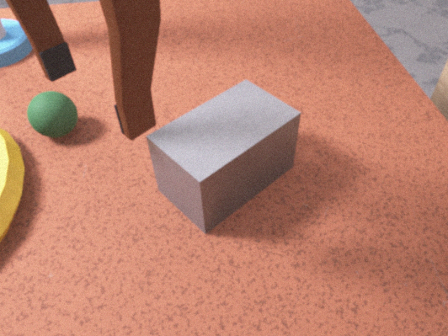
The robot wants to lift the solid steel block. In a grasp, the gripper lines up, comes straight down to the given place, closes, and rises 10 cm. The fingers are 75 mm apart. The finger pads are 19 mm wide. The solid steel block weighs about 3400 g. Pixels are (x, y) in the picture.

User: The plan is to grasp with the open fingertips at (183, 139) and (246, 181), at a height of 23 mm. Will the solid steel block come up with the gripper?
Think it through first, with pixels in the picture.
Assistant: Way in: a finger hits the solid steel block at (256, 140).
Answer: No.
